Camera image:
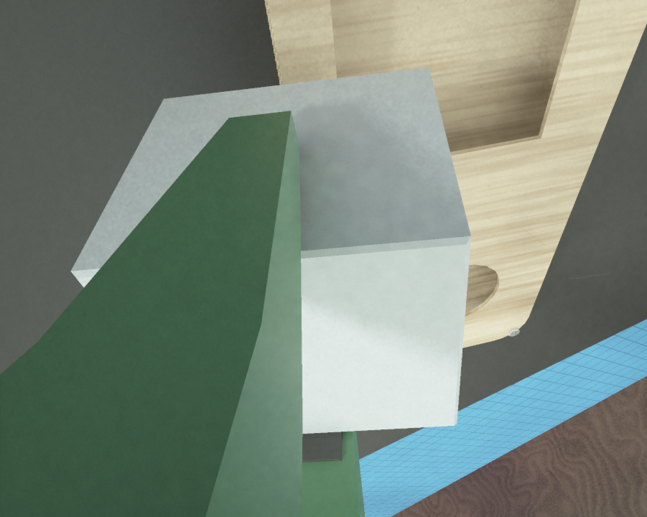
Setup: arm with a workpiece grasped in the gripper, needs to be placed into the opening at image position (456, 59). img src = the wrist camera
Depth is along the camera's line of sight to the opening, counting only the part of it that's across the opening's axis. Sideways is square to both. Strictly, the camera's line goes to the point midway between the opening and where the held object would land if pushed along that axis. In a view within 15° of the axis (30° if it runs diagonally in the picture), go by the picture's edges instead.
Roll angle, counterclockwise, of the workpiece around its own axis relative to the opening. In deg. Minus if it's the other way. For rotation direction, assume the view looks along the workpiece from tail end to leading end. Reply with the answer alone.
3.3
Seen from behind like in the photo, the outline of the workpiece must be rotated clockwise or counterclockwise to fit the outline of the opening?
clockwise
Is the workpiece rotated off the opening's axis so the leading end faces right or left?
right
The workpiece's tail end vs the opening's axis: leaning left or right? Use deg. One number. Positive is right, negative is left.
-10.1
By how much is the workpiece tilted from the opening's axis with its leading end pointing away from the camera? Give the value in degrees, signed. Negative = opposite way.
7.8
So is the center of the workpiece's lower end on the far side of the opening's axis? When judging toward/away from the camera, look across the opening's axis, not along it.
yes
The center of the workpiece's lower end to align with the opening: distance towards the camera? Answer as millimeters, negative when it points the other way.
1.2
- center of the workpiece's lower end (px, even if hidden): (316, 187)
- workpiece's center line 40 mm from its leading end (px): (305, 334)
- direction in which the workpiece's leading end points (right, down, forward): [0.00, -0.72, 0.69]
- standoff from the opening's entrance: 17.1 mm
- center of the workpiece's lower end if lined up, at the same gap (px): (485, 97)
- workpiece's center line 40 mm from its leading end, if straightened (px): (355, 336)
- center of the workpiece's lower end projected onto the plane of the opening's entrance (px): (305, 143)
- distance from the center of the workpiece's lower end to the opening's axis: 40.9 mm
